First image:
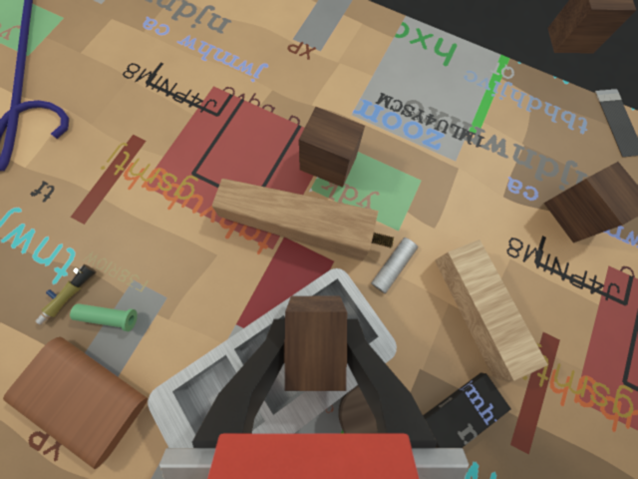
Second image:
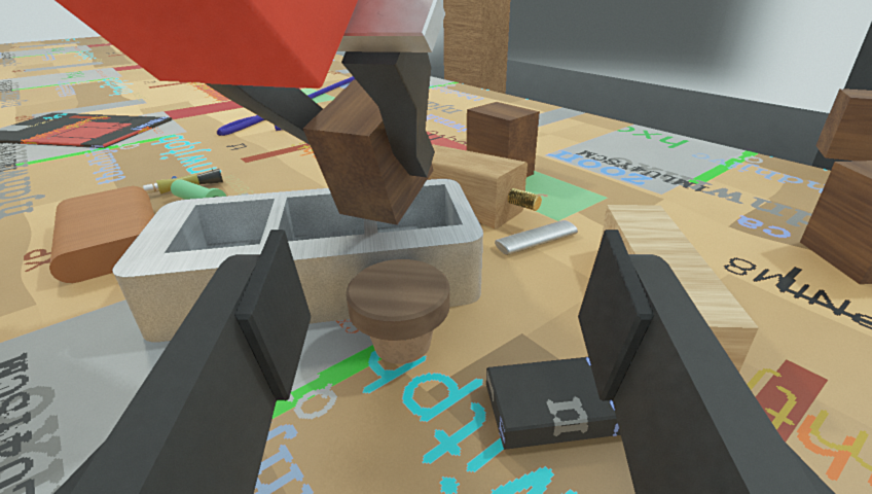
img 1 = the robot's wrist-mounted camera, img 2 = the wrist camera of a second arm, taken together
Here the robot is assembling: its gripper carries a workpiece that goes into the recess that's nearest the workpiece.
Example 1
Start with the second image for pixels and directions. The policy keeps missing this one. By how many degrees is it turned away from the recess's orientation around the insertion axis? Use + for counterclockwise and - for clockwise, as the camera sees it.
-34.6°

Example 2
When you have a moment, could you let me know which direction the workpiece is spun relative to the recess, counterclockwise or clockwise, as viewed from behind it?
Clockwise

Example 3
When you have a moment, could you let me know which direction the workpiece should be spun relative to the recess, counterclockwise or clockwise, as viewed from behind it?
Counterclockwise

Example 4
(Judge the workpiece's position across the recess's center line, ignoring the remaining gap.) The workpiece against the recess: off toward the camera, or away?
away

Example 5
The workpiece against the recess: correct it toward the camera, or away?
toward the camera

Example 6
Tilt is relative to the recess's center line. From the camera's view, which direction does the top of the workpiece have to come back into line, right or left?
Right

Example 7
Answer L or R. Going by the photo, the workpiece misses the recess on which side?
L

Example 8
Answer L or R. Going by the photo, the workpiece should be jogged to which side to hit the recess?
R

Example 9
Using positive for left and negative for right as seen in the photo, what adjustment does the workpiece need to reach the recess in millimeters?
-11 mm

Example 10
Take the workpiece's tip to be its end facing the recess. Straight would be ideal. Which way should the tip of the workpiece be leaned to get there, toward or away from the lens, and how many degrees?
Toward the lens, 14.2°

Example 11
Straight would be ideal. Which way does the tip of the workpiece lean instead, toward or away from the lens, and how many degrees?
Away from the lens, 14.2°

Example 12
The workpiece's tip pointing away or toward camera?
away
